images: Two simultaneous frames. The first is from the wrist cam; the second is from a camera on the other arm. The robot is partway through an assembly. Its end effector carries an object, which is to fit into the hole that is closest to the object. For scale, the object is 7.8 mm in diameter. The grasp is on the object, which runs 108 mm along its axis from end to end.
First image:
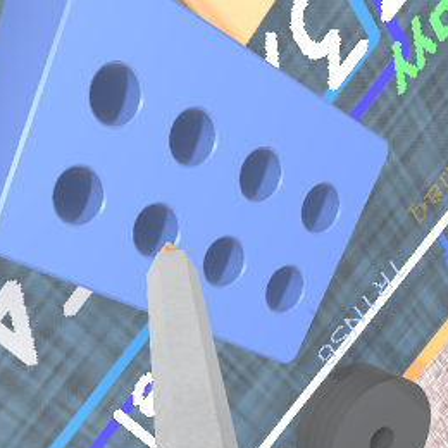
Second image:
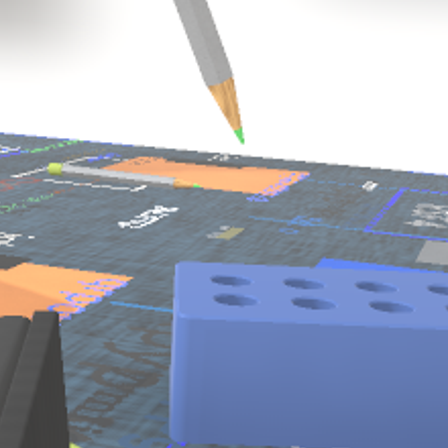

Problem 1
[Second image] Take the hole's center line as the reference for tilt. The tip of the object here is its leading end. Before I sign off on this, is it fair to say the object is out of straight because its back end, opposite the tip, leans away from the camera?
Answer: No

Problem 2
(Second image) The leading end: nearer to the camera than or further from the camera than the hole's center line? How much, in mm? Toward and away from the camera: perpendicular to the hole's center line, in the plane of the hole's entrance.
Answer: 2.8 mm nearer

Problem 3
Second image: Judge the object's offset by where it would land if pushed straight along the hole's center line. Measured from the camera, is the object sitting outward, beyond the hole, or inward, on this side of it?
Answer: Inward

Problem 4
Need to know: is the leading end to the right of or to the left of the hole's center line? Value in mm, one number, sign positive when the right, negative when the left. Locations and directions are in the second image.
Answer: -0.9

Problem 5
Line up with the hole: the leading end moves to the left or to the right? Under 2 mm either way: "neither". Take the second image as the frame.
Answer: neither
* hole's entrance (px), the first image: x=79, y=196
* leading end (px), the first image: x=167, y=244
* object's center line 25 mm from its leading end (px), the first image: x=174, y=288
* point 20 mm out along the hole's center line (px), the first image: x=125, y=212
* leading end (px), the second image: x=243, y=143
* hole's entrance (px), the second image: x=236, y=299
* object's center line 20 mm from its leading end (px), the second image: x=214, y=66
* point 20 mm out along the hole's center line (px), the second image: x=241, y=222
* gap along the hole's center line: 39.7 mm
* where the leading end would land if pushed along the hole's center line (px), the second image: x=232, y=302
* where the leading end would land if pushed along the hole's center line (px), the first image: x=70, y=207

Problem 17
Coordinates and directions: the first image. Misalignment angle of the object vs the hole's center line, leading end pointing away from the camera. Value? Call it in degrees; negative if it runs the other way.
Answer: 26

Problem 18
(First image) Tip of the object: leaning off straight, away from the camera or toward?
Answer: Away
